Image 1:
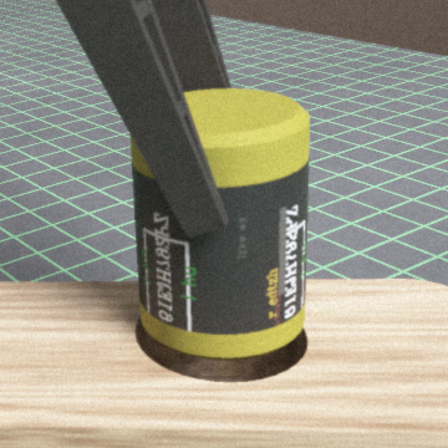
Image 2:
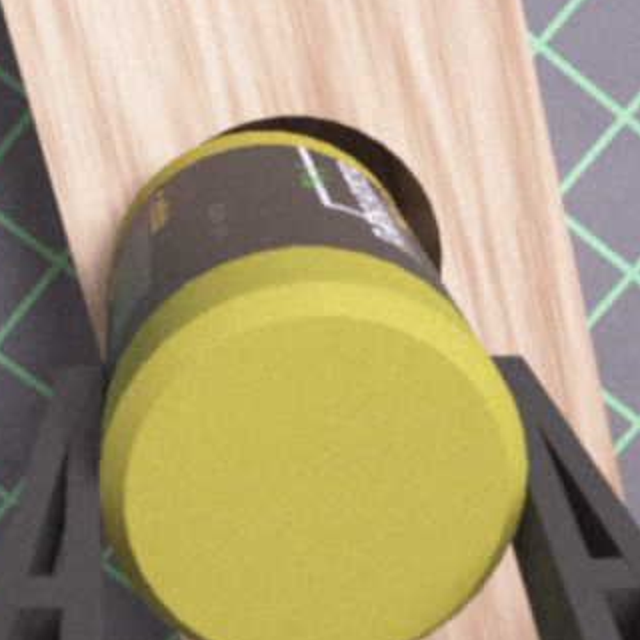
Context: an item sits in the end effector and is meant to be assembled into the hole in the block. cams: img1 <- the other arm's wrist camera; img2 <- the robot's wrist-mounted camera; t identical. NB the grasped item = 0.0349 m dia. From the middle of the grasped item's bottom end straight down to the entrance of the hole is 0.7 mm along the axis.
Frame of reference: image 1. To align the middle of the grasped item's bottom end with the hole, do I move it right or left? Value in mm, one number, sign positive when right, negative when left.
0
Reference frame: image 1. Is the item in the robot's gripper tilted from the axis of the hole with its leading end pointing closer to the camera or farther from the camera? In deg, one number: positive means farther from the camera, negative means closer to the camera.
-0.5
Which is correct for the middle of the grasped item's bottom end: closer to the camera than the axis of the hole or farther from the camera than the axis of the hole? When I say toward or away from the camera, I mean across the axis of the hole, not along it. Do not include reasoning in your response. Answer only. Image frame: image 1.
Farther
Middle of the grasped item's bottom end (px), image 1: [220, 321]
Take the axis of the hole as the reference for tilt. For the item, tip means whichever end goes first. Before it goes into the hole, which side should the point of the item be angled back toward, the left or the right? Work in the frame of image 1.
It should be angled back toward the left.
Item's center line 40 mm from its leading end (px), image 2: [303, 442]
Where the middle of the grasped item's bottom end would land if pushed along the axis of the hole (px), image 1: [220, 324]
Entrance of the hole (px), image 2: [289, 266]
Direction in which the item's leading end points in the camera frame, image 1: [0.11, 0.92, 0.37]
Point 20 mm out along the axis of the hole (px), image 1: [221, 251]
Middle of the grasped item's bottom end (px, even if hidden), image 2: [259, 271]
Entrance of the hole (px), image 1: [219, 333]
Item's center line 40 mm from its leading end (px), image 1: [218, 150]
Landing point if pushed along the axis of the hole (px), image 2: [258, 268]
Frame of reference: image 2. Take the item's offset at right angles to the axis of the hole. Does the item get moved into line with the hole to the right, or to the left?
right
